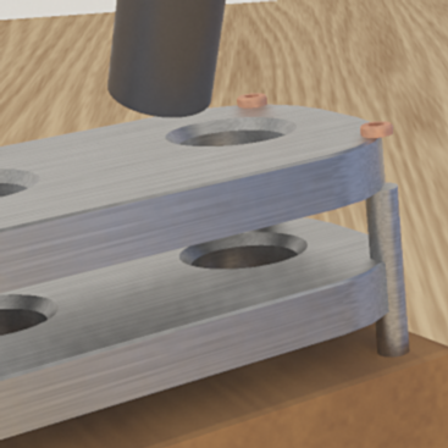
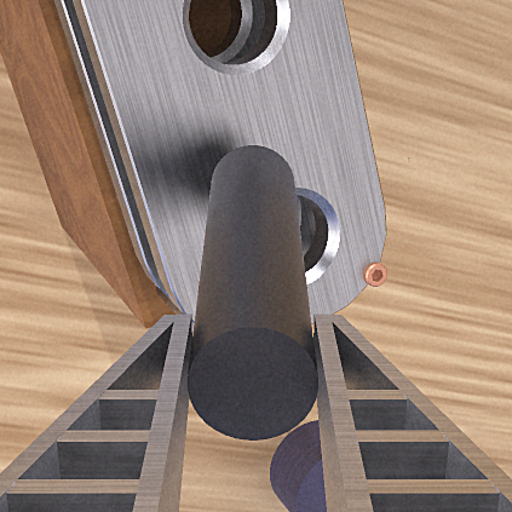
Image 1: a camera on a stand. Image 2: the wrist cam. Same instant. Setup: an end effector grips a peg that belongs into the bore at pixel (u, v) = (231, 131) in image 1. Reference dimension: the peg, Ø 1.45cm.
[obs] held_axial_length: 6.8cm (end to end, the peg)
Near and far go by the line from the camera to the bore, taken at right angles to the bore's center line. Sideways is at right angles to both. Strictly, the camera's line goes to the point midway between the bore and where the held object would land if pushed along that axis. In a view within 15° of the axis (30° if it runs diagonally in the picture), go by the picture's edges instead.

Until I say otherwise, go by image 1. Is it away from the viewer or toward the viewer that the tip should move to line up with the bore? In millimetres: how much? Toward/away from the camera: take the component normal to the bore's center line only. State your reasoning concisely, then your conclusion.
Image 1: tip at (159, 92), bore at (231, 131)
Image 2: tip at (252, 185), bore at (292, 239)
Let g be the gap along the axis, d the offset away from image 1's camera, and s the offset to the right in image 1
s ≈ -9.6 mm
In image 1 it looks 6.3 mm out along the axis: 0.98 g + 0.21 d = 6.3
In image 2 it looks -10.6 mm out along the axis: 0.45 g + 0.85 d + 0.29 s = -10.6
Solving: g = 9.5 mm, d = -14.2 mm
=> Away, 14.2 mm

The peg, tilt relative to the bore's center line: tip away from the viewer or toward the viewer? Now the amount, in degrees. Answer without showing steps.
Away, 18°

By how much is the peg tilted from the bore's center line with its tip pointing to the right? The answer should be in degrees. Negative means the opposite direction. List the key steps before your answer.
Tip at (159, 92)
10 mm back along its center line: (168, 28)
If it were straight, that would be at (151, 20)
The difference has a component of 15.9 px to the right
At about 7.39 px/mm, that's 15.9 / 7.39 = 2.2 mm
Its tail end leans asin(2.2 / 10) = 13° that way, so its tip points to the left
=> -13

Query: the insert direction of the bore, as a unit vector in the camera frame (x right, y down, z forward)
[0.05, 0.95, 0.31]

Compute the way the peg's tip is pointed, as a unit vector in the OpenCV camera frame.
[-0.23, 0.81, 0.54]

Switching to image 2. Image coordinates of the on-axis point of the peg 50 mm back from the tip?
(252, 312)

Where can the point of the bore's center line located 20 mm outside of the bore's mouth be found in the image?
(337, 265)

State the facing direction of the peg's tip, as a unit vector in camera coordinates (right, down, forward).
[0.00, -0.45, 0.89]

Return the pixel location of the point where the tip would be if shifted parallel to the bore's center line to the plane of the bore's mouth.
(234, 176)

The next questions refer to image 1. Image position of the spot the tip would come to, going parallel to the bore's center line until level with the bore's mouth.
(167, 158)

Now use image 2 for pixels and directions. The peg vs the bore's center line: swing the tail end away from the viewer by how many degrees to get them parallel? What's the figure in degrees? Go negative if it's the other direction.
14

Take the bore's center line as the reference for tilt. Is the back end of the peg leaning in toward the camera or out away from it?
toward
